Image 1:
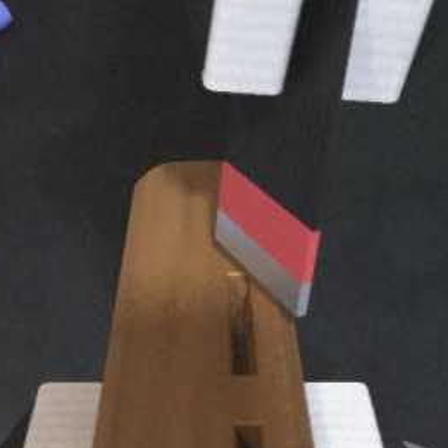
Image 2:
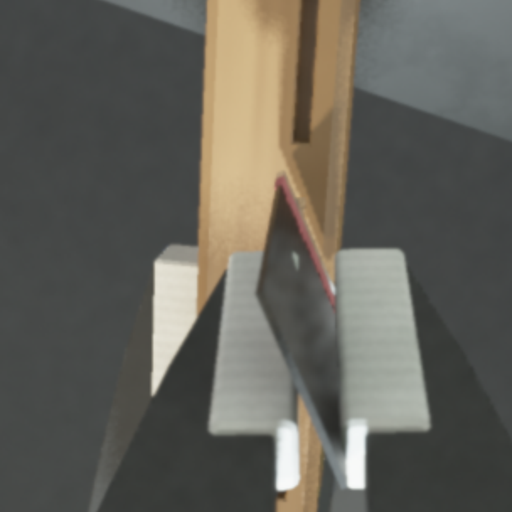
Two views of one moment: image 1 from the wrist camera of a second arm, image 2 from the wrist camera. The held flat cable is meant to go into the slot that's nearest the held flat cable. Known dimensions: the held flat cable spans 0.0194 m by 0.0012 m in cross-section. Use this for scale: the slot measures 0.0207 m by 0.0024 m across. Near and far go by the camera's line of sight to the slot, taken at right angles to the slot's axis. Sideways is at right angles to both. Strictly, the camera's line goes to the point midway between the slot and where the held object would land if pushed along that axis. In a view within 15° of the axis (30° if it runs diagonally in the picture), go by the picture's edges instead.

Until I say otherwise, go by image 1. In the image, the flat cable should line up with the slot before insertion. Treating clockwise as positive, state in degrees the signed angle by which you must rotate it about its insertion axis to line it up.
+26°
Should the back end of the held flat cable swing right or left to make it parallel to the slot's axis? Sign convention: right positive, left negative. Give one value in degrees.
-5
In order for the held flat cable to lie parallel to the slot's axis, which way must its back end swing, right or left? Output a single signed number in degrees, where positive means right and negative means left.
-5
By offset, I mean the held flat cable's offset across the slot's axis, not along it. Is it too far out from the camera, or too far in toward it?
Too far out from the camera, 5.9 mm.
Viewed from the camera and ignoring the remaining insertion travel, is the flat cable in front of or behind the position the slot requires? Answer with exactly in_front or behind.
behind
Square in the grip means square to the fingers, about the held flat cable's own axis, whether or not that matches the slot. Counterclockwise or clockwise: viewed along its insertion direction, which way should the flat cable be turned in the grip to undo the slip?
It should be turned clockwise in the grip.
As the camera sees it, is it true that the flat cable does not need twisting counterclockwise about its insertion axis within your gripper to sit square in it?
Yes
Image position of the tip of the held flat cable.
(257, 273)
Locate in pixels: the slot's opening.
(241, 319)
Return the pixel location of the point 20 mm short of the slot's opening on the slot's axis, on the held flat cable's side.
(246, 148)
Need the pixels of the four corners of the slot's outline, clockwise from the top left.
(228, 273), (248, 273), (257, 373), (233, 373)
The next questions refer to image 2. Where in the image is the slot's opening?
(292, 265)
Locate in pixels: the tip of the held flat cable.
(306, 233)
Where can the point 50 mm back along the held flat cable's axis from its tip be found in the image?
(303, 380)
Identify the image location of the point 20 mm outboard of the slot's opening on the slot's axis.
(274, 312)
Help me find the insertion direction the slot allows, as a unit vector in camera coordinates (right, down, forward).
[0.10, -0.24, 0.96]
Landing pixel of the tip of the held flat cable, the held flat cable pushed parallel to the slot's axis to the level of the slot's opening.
(308, 228)
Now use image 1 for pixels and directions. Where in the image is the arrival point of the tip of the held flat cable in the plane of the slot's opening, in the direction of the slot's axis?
(256, 292)
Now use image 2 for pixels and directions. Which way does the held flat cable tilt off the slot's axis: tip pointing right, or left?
left
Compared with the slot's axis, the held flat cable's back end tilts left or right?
right
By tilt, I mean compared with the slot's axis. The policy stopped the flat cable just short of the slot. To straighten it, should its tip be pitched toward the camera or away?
Its tip should be pitched toward the camera.
